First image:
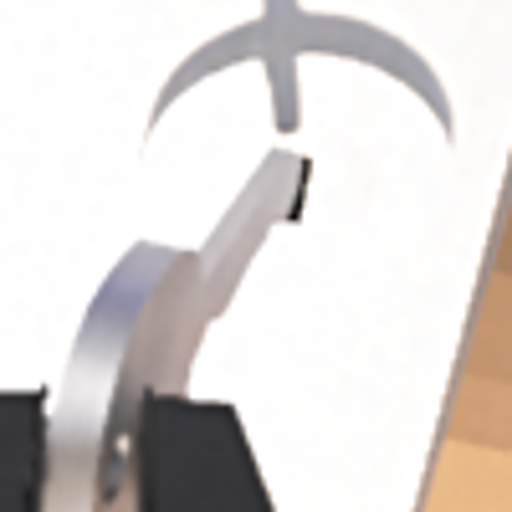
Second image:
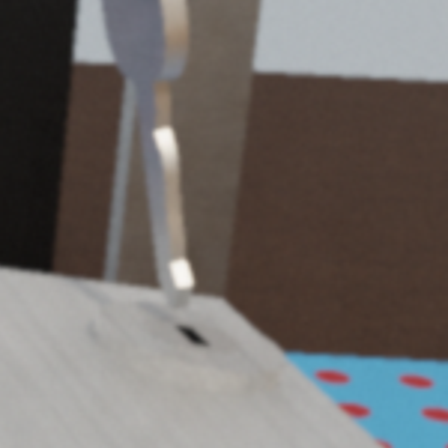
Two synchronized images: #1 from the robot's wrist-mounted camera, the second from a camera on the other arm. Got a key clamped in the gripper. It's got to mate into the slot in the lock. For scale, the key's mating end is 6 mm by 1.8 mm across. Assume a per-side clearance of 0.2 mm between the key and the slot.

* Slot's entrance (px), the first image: [294, 190]
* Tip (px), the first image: [288, 168]
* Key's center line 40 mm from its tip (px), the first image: [101, 448]
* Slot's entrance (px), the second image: [192, 335]
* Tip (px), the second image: [178, 306]
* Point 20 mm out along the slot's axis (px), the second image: [235, 174]
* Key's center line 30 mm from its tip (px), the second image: [148, 55]
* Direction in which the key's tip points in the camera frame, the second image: [0.12, 0.97, 0.22]
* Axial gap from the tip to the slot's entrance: 0.2 cm
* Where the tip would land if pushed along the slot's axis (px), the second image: [174, 324]
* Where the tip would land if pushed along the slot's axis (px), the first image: [286, 150]

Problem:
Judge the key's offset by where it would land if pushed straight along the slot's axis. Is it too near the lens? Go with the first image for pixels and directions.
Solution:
Yes

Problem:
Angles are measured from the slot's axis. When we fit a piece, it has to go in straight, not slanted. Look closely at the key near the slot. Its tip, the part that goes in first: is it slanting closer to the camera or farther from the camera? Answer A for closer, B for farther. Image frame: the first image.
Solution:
B

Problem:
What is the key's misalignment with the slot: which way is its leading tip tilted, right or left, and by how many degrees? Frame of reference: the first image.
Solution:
Right, 16 degrees
